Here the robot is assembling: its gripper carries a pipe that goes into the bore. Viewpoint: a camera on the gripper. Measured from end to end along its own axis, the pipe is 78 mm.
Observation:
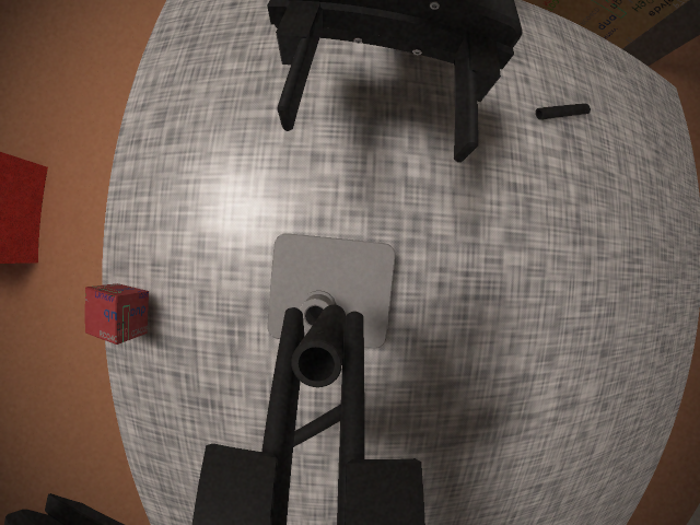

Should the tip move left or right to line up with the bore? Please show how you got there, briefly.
Tip at (333, 316), bore at (315, 316)
Gap along the axis ≈ 36.9 mm
Pushed straight in, it lands at (334, 305)
Its miss has a component of 19.5 px right
Scale that way ≈ 1.68 px/mm
Offset = 19.5 / 1.68 = 11.6 mm
=> Left
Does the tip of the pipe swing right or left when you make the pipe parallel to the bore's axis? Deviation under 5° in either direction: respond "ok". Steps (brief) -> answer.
Tip at (333, 316)
50 mm back along its center line: (325, 339)
If it were straight, that would be at (330, 345)
The difference has a component of 5.0 px left
At about 3.19 px/mm, that's 5.0 / 3.19 = 1.6 mm
Its back end leans asin(1.6 / 50) = 2° that way, so its tip points right
=> ok
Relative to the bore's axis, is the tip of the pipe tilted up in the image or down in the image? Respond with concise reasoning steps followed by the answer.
Tip at (333, 316)
50 mm back along its center line: (325, 339)
If it were straight, that would be at (330, 345)
The difference has a component of 6.1 px up in the image
At about 3.05 px/mm, that's 6.1 / 3.05 = 2.0 mm
Its back end leans asin(2.0 / 50) = 2° that way, so its tip points down in the image
=> Down
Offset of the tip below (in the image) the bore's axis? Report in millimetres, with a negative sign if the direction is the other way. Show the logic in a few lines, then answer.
Tip at (333, 316), bore at (315, 316)
Gap along the axis ≈ 36.9 mm
Pushed straight in, it lands at (334, 305)
Its miss has a component of 11.0 px up in the image
Scale that way ≈ 1.66 px/mm
Offset = 11.0 / 1.66 = 6.6 mm
=> -6.6
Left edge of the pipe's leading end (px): (321, 316)
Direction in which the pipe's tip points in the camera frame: [0.00, 0.03, 1.00]
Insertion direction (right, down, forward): [-0.03, -0.01, 1.00]
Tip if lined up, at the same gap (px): (309, 330)
